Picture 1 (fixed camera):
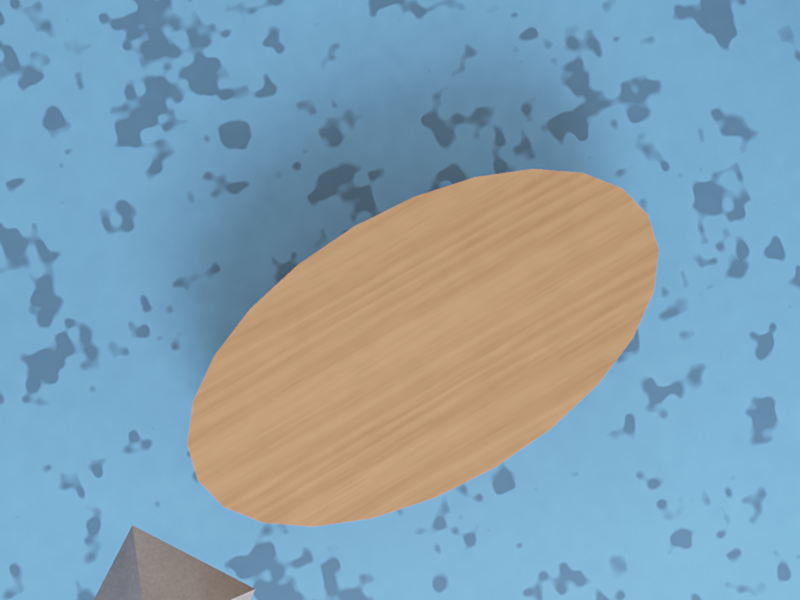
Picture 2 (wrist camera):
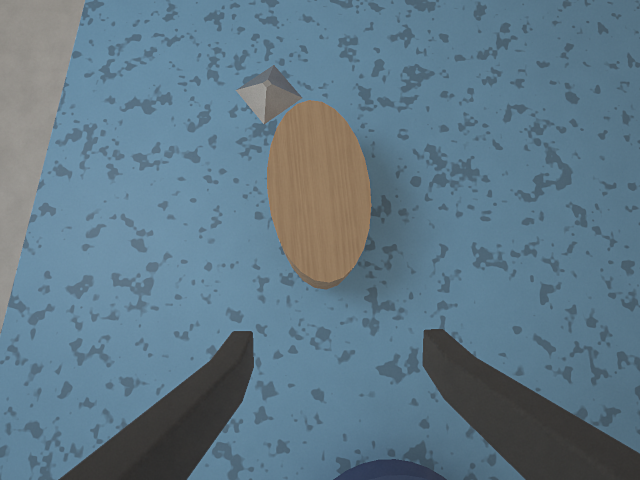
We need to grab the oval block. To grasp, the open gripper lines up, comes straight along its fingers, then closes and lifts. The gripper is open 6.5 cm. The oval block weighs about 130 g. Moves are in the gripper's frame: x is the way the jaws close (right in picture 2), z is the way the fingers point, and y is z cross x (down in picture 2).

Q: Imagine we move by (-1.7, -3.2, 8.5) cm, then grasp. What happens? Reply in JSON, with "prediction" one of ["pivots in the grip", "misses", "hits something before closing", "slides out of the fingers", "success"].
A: {"prediction": "hits something before closing"}

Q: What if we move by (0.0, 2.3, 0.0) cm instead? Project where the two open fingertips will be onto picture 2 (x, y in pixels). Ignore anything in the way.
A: (255, 405) and (420, 403)

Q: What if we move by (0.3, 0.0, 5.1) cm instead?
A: (274, 308) and (400, 307)

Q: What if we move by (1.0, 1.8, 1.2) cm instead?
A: (283, 378) and (437, 376)

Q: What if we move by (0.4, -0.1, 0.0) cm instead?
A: (263, 348) and (432, 346)
